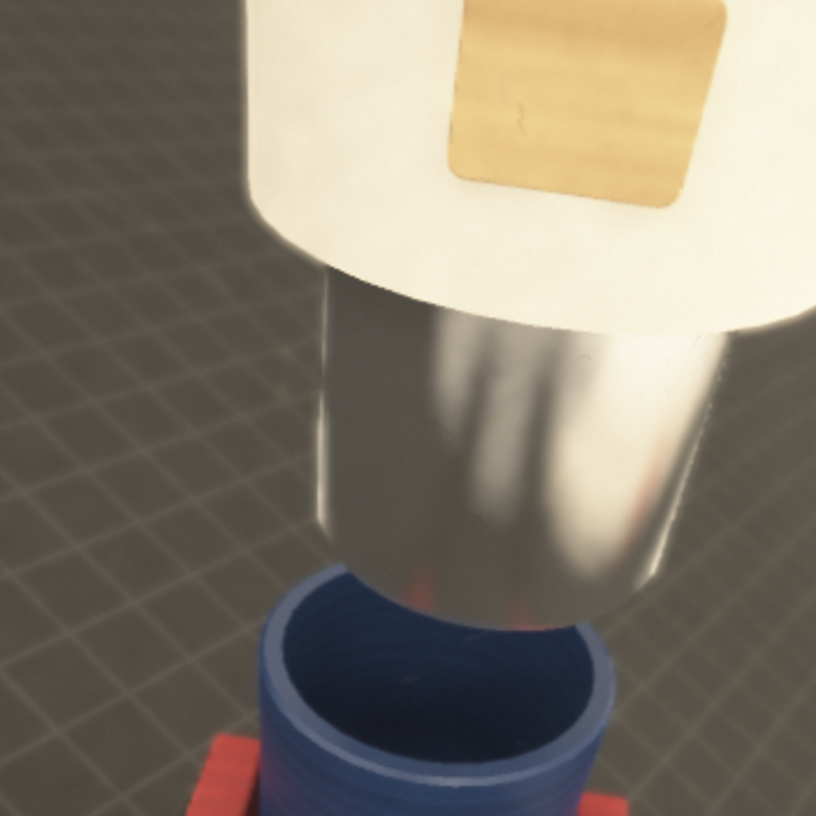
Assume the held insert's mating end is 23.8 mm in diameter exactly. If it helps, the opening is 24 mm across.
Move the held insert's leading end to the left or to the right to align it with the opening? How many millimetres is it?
2 mm left

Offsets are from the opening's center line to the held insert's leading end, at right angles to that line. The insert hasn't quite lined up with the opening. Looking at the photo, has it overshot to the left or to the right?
It has overshot to the right.

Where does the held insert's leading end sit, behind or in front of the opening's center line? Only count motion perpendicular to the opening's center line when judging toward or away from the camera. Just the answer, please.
Behind

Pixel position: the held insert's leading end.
(487, 529)

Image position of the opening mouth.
(439, 652)

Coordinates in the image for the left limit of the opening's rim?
(285, 626)

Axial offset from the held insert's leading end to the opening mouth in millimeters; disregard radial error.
10 mm

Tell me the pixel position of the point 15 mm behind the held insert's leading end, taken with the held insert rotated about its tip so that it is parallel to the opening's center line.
(528, 305)

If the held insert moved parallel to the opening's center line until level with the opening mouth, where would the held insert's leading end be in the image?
(465, 648)

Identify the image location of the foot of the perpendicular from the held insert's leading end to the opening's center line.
(458, 532)

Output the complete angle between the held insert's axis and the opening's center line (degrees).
0
